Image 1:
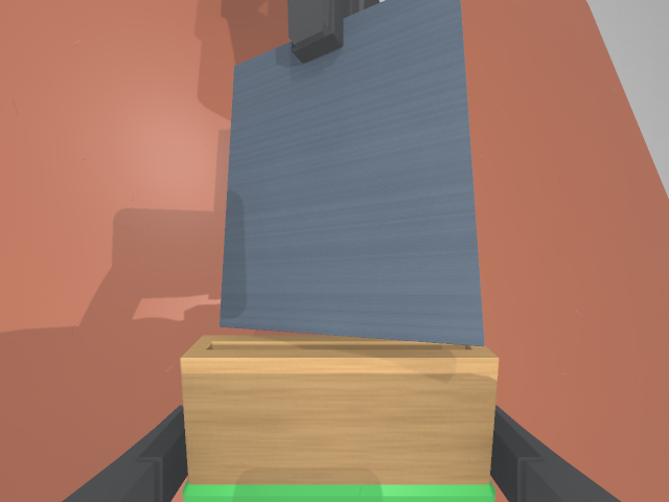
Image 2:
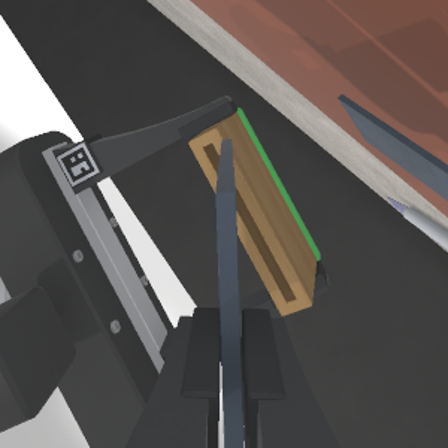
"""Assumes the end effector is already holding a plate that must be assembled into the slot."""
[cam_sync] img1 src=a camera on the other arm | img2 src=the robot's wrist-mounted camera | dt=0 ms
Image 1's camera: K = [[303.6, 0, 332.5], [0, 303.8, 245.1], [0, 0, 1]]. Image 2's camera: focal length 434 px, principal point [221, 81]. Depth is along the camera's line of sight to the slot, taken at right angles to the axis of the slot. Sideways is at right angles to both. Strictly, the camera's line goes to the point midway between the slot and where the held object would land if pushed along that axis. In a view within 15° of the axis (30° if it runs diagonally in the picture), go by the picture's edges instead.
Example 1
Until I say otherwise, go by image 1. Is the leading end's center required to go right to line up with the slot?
yes
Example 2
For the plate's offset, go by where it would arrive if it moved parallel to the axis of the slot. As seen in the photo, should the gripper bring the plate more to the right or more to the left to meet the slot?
It should bring it more to the right.
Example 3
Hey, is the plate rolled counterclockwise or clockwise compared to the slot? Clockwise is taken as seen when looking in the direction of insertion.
clockwise
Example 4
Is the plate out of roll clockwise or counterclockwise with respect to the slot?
clockwise
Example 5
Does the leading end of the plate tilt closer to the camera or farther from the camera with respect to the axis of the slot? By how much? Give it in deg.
16° closer
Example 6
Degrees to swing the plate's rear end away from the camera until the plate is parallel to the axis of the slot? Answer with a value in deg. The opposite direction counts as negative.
-16
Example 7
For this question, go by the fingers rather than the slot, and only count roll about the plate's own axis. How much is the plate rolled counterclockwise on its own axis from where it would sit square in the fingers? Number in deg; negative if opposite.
3
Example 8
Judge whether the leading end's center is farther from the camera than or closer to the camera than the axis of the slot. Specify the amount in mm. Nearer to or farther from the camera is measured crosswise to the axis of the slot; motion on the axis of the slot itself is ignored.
5.7 mm closer
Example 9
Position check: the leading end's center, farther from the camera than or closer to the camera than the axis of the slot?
closer
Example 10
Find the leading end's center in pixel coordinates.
[327, 333]
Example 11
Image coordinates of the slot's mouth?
[338, 345]
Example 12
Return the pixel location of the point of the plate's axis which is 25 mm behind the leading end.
[328, 231]
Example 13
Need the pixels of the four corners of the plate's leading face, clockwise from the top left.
[219, 327], [229, 325], [484, 343], [484, 346]
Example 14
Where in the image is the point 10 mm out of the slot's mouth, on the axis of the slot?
[339, 308]
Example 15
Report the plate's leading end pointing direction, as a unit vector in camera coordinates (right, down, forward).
[0.00, 0.99, -0.15]
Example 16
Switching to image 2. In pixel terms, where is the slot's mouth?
[249, 223]
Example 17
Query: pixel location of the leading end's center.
[229, 228]
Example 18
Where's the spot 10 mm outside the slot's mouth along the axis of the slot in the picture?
[243, 234]
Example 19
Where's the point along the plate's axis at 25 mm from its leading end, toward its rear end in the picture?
[230, 254]
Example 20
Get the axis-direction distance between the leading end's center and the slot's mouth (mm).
5.7
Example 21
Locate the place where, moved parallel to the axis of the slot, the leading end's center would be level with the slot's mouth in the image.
[233, 222]
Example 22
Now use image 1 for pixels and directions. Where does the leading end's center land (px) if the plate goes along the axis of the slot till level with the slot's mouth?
[327, 356]
